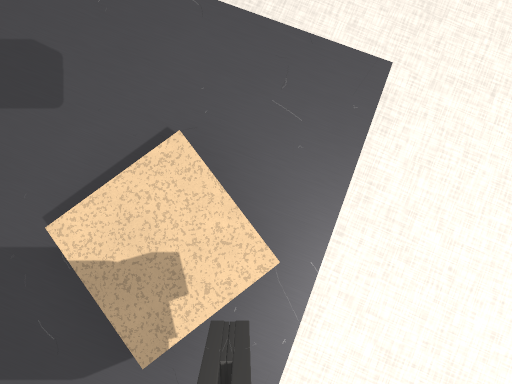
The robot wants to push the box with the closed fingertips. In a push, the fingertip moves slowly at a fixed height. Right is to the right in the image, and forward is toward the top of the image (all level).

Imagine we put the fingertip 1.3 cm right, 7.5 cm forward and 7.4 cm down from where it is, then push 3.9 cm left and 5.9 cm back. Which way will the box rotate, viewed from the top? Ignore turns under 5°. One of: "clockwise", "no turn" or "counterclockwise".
clockwise
